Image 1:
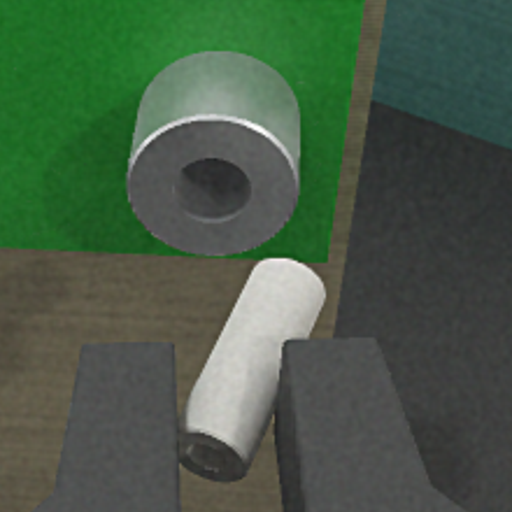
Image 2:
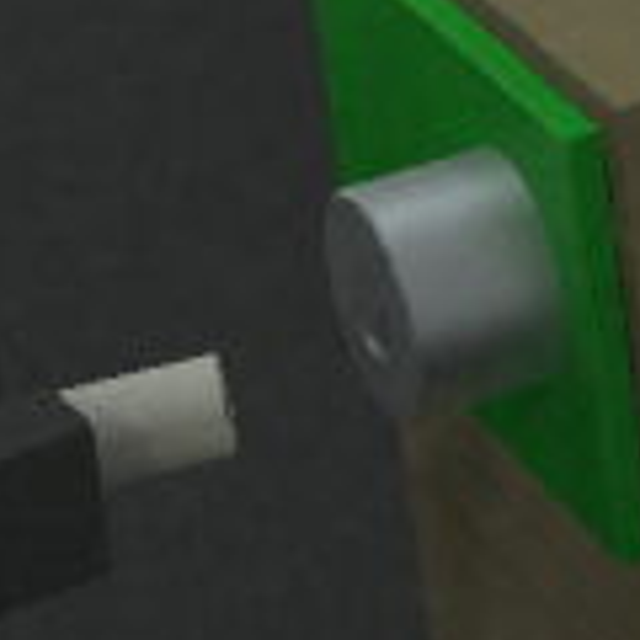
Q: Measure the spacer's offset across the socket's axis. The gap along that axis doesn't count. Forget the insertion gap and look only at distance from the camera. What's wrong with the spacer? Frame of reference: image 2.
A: Too close to the camera.

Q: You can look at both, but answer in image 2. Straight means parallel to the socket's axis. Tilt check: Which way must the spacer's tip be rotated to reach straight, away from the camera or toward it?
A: The tip must be rotated 18° away from the camera.

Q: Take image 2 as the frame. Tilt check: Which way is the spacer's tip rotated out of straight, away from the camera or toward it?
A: The tip is rotated 18° toward the camera.

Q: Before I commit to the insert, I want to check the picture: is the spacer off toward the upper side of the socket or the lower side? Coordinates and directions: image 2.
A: It's off toward the lower side in the picture.

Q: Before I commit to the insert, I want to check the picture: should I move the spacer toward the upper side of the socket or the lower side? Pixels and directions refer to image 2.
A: Move it toward the upper side in the picture.

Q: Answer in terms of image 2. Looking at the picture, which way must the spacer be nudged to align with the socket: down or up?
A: Up

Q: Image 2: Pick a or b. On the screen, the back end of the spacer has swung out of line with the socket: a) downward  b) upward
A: b
